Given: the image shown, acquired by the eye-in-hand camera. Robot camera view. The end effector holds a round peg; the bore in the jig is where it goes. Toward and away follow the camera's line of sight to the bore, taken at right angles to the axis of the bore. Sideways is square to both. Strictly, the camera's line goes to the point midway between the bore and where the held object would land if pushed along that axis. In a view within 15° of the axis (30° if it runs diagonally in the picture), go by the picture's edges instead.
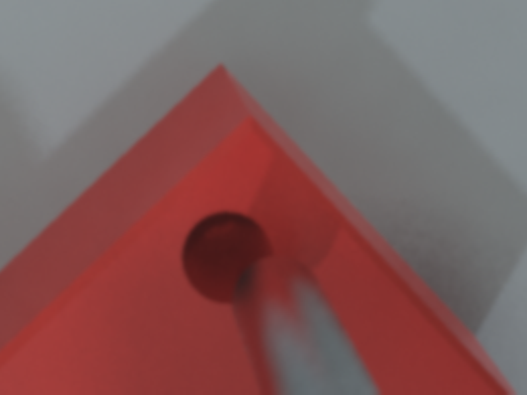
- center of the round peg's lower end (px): (279, 304)
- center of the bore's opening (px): (227, 257)
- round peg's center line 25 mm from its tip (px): (314, 384)
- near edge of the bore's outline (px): (210, 214)
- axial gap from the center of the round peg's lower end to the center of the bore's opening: 9 mm
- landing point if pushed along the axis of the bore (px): (266, 276)
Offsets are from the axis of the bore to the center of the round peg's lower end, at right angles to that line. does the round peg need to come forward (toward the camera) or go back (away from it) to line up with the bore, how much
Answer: forward, 4 mm
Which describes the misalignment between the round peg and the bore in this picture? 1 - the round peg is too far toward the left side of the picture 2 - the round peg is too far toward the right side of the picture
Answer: 2
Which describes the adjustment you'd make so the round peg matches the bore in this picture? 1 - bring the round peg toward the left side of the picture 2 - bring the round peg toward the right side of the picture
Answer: 1
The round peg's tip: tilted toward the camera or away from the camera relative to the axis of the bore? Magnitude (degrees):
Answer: away, 3°
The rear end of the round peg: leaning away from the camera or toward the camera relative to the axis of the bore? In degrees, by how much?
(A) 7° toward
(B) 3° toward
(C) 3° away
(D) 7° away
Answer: B
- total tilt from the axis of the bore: 3°
